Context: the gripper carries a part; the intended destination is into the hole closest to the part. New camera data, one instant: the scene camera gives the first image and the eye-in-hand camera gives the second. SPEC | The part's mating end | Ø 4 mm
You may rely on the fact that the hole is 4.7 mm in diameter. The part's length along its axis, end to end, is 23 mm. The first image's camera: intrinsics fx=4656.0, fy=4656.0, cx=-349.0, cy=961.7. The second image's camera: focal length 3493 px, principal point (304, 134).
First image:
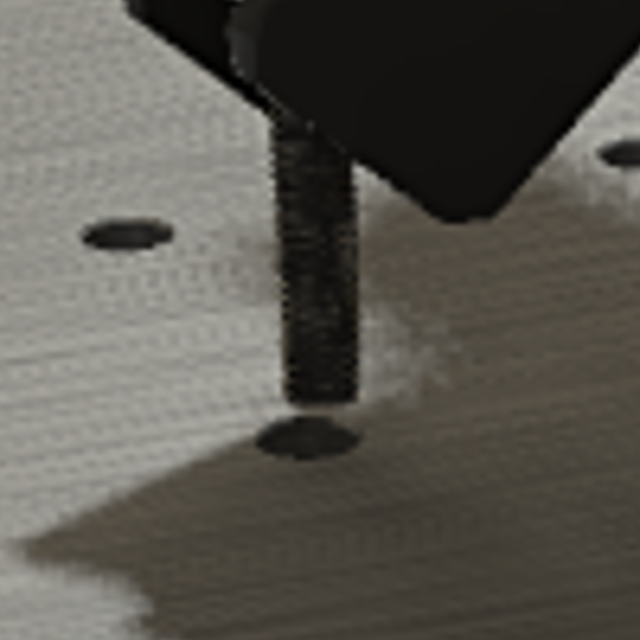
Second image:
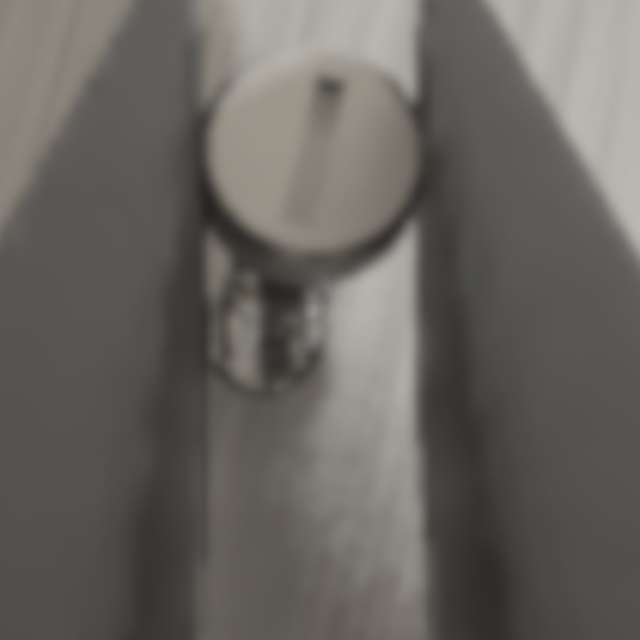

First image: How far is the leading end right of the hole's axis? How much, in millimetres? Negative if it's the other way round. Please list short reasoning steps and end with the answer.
Leading end at (322, 396), hole at (308, 437)
Gap along the axis ≈ 1.9 mm
Pushed straight in, it lands at (322, 433)
Its miss has a component of 14.1 px right
Scale that way ≈ 21.4 px/mm
Offset = 14.1 / 21.4 = 0.7 mm
So: 0.7

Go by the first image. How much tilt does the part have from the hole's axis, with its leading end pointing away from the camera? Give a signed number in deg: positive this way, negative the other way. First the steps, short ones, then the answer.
If it were straight, the part would be seen about 67° from end-on
It's seen about 70° from end-on
Its tail end leans 70 - 67 = 3° farther from the camera, so its leading end points closer to the camera
So: -3

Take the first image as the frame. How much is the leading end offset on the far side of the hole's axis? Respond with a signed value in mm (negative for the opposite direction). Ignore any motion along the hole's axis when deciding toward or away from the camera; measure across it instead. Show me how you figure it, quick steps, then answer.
The first image: leading end at (322, 396), hole at (308, 437)
The second image: leading end at (261, 342), hole at (261, 336)
Let g be the gap along the axis, d the offset away from the first image's camera, and s the offset to the right in the first image
s ≈ 0.7 mm
In the first image it looks 1.9 mm out along the axis: 0.92 g + 0.4 d = 1.9
In the second image it looks 0.0 mm across the axis (right is positive): 0.87 d - 0.5 s = 0.0
Solving: g = 1.9 mm, d = 0.4 mm
So: 0.4
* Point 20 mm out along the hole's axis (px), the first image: (303, 28)
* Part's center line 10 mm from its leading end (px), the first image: (313, 191)
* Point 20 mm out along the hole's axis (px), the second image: (269, 167)
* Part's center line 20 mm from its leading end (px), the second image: (307, 174)
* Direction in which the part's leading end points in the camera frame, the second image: [-0.09, 0.33, 0.94]
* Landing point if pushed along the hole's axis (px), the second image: (260, 355)
